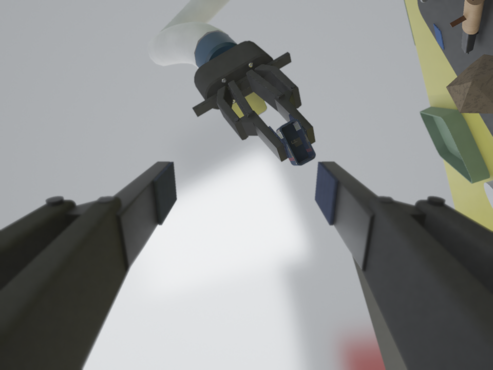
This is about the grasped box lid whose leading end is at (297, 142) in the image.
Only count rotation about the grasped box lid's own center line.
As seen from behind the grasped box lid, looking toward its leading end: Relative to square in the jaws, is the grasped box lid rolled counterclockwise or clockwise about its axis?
Counterclockwise
